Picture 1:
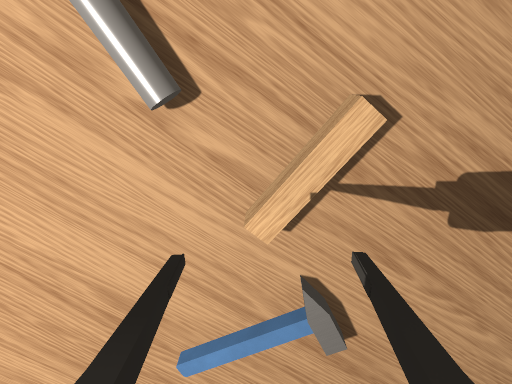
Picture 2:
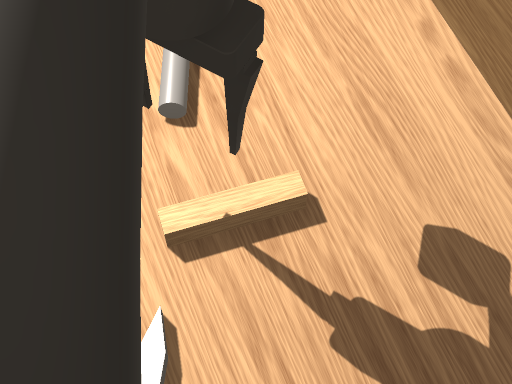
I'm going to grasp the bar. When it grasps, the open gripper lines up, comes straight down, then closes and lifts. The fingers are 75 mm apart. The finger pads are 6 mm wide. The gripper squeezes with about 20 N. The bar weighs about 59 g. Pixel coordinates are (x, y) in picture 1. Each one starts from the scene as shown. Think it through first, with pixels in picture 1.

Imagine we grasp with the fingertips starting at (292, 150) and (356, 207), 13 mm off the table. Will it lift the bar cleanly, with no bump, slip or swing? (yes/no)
Way in: clear.
The fingers overlap it by 17 mm from their tips.
Width at the pads: 25 mm
Once gripped, the pads press on it head-on.
Weight: about 59 g
Center of mass: (307, 172), 5 mm horizontally from the middle of where it's gripped
The pads can hold that.
Answer: yes

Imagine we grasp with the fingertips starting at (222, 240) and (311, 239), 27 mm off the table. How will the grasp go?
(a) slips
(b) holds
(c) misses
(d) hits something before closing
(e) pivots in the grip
Way in: clear.
The fingers overlap it by 3 mm from their tips.
They meet a corner or a slope.
That's too steep for friction to hold.
Answer: a
